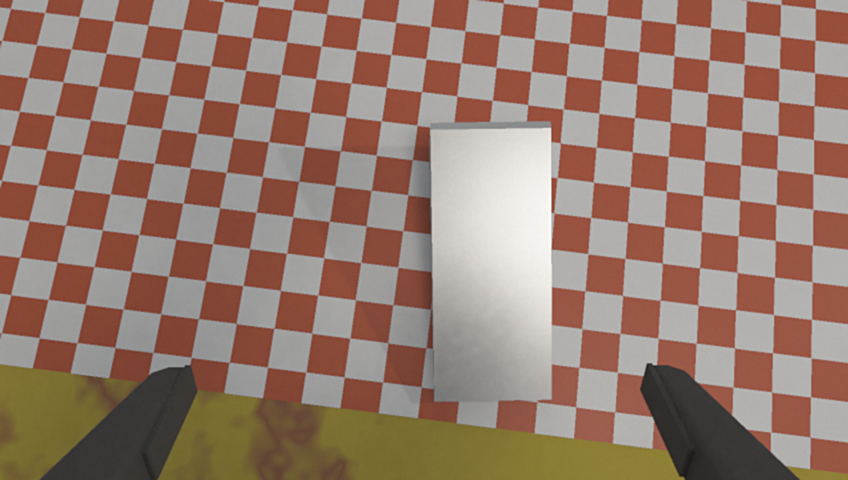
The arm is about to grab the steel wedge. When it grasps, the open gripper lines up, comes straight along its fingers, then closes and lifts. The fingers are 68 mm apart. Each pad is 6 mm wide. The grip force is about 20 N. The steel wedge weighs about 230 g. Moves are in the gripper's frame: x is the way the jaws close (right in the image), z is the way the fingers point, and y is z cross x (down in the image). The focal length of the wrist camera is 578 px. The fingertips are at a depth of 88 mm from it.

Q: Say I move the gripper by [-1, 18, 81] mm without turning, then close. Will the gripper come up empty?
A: Yes

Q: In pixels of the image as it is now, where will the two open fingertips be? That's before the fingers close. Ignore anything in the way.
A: [297, 222] and [532, 221]

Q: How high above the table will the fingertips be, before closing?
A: 9 mm
